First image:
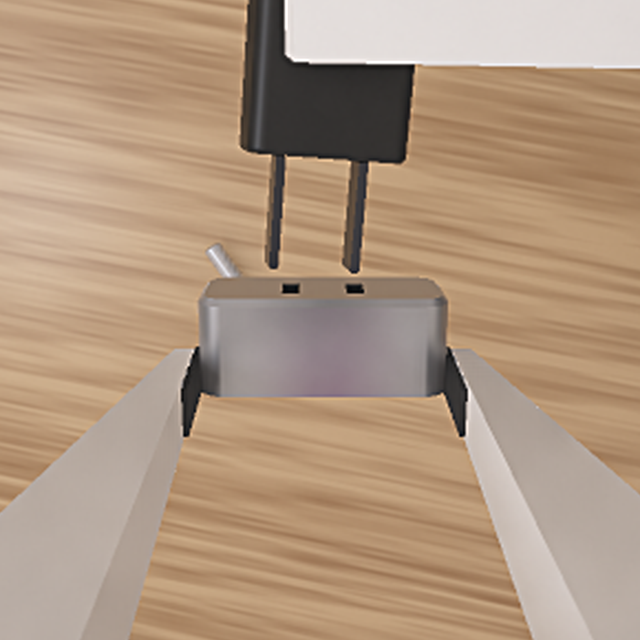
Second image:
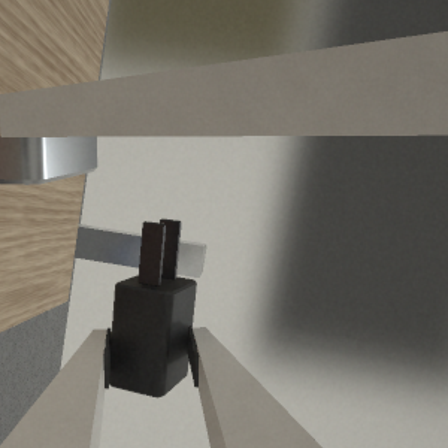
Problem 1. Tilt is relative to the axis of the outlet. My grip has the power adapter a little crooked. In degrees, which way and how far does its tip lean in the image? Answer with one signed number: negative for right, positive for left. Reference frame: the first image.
4°
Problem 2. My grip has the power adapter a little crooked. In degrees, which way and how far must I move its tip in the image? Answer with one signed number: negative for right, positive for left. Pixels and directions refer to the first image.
-4°
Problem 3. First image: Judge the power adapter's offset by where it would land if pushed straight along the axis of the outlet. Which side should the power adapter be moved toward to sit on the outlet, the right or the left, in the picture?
right
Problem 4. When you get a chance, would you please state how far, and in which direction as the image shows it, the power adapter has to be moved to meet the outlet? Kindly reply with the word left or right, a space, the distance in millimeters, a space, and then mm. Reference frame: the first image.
right 2.1 mm
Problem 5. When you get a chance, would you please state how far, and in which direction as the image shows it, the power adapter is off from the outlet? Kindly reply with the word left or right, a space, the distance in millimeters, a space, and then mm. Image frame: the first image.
left 2.1 mm
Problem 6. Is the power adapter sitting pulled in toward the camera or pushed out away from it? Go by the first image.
Pulled in toward the camera, 35.0 mm.
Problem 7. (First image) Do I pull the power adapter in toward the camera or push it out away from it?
Push it out away from the camera, 35.0 mm.
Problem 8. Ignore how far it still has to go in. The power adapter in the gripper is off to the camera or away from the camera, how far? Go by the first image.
To the camera, 35.0 mm.
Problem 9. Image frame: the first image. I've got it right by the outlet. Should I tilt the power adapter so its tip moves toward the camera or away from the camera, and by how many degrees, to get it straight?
Tip away from the camera, 3°
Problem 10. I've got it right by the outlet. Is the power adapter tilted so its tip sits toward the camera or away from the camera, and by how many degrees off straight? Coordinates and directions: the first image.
Tip toward the camera, 3°
